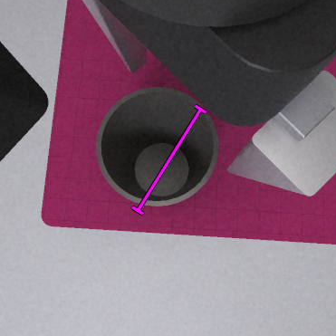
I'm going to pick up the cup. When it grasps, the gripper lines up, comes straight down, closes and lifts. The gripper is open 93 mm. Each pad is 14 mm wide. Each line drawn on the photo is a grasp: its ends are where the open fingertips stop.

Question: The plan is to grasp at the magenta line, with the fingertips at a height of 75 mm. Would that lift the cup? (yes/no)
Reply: yes
